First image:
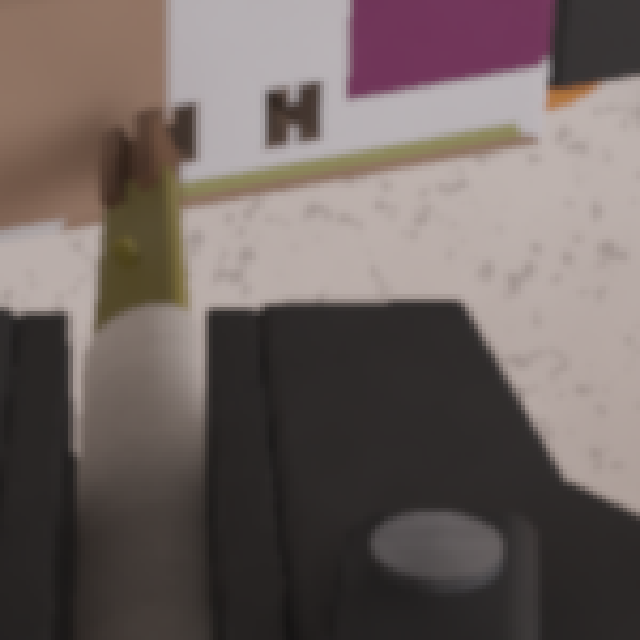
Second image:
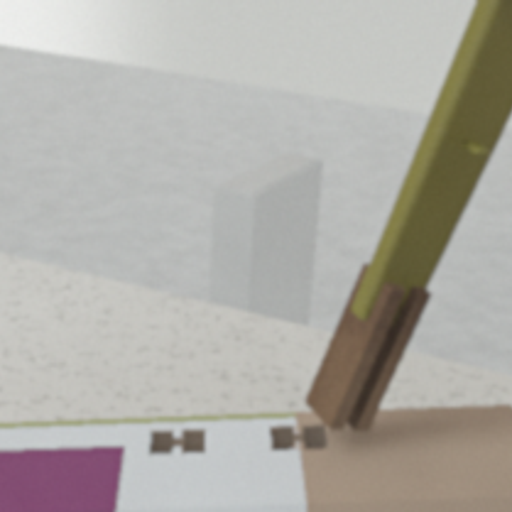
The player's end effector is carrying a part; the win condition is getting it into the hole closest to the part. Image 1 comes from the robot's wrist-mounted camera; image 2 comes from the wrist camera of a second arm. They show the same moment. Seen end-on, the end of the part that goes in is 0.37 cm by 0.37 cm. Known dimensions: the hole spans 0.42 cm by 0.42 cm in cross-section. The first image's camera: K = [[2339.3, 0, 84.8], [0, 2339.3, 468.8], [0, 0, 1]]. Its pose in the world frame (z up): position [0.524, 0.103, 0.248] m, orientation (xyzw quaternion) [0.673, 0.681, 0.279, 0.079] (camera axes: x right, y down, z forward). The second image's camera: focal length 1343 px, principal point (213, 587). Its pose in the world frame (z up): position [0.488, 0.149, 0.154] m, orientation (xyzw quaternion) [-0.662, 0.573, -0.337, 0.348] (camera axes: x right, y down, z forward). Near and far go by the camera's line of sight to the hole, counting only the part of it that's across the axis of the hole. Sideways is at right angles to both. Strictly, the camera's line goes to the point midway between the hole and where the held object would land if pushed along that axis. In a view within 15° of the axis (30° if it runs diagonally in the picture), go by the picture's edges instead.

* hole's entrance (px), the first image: (167, 137)
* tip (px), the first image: (141, 142)
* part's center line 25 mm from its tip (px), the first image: (141, 307)
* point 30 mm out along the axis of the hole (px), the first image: (373, 336)
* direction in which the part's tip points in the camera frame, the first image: [0.02, -0.49, 0.87]
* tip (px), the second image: (335, 417)
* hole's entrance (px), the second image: (299, 437)
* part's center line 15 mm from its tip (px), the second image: (420, 227)
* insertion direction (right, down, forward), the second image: [0.04, 0.85, 0.52]
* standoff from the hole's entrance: 1.9 mm
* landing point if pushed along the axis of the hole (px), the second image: (335, 440)
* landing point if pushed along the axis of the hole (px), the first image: (130, 131)
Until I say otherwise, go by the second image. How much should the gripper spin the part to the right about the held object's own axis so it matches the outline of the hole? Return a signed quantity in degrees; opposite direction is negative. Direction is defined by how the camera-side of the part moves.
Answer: -29
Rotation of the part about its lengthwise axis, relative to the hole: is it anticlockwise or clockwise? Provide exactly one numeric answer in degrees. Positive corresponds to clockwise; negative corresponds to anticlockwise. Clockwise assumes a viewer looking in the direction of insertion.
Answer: -29
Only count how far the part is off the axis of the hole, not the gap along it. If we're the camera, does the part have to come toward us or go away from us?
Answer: away from us
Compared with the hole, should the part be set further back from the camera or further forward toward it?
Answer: Further back
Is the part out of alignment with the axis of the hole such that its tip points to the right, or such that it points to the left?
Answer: left
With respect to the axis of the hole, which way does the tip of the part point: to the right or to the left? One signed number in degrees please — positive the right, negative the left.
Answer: -22
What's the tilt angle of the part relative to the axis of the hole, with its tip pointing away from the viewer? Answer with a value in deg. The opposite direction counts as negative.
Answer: +1
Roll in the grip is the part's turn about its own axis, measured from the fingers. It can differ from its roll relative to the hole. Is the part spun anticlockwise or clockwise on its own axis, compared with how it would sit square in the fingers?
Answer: anticlockwise
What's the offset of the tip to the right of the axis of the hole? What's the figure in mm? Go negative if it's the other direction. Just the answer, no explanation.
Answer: +2.7
